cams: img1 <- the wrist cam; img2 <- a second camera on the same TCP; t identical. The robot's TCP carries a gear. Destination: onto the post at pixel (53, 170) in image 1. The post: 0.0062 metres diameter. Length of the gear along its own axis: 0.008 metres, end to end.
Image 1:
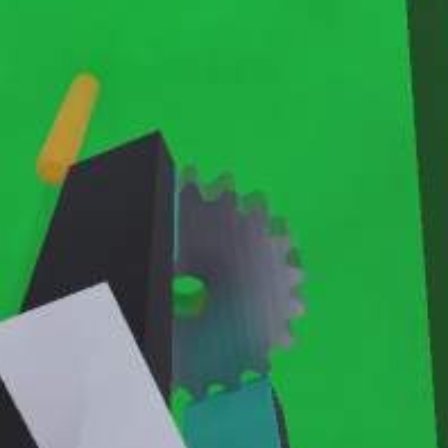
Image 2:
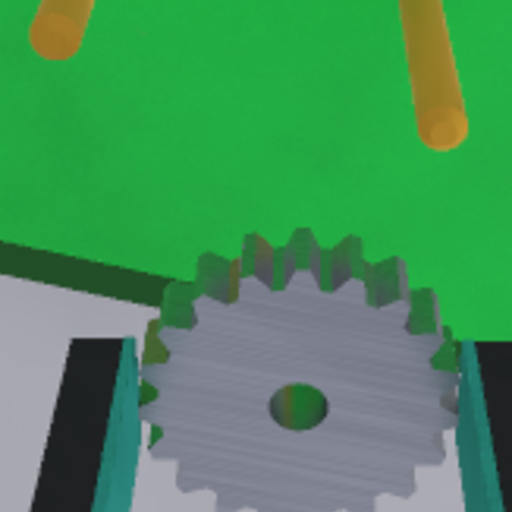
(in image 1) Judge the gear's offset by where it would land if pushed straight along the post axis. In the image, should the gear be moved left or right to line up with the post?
Left
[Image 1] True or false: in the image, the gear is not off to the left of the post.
True
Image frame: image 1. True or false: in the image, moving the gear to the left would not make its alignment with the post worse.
True
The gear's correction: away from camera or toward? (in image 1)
Toward the camera.
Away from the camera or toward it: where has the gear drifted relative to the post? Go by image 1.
Away from it
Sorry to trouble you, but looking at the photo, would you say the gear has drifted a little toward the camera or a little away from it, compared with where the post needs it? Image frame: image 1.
away
